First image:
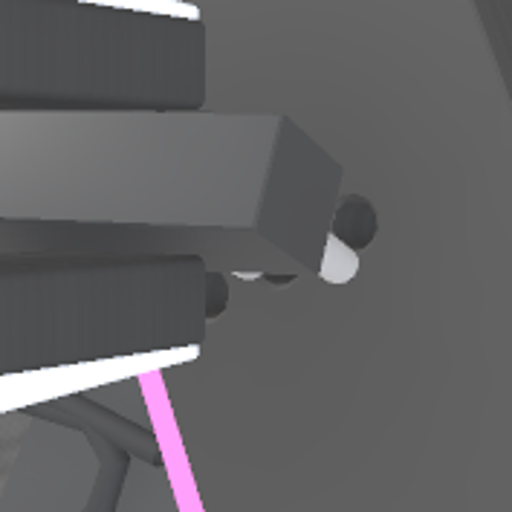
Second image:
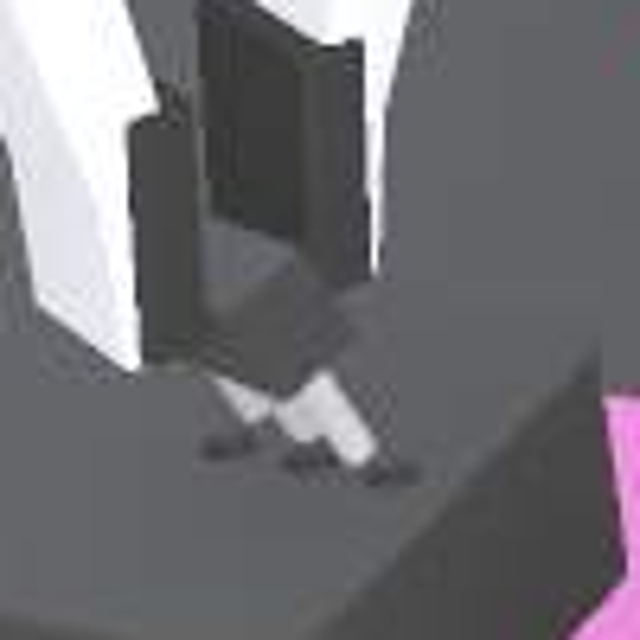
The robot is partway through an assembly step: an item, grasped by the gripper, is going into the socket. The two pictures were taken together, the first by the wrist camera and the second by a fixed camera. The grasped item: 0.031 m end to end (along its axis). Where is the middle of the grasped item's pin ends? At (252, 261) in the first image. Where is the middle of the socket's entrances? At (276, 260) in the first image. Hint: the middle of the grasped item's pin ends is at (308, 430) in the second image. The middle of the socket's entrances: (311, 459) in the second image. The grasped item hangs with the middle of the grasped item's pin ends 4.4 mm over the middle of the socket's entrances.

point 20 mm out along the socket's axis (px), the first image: (165, 262)
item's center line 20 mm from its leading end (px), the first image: (163, 204)
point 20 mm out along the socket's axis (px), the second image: (287, 324)
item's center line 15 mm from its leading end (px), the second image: (250, 346)
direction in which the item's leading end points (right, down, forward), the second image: [0.38, 0.73, 0.57]
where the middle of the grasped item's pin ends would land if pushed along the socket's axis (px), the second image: (313, 459)
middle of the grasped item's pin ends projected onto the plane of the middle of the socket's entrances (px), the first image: (274, 261)
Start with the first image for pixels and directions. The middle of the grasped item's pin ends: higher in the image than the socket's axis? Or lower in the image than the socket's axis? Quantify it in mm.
lower, 0.1 mm
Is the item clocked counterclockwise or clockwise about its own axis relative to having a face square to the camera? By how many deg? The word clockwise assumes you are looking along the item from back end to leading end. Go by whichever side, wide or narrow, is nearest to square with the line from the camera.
counterclockwise, 27 degrees
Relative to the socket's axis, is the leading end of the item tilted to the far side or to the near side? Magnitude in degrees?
far side, 9 degrees
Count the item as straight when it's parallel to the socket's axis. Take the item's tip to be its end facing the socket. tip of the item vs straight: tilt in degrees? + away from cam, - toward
+9°
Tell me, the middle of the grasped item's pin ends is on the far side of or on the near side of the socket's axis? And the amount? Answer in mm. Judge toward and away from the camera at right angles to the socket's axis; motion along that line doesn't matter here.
far side, 0.3 mm
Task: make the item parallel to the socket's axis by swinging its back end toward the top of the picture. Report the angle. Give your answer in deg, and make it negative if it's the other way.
-19
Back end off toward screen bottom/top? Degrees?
Toward screen top, 19°
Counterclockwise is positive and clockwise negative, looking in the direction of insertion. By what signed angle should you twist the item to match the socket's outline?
+23°
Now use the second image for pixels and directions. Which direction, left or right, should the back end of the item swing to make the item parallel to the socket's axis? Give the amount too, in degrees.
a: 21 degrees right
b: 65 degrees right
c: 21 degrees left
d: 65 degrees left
a
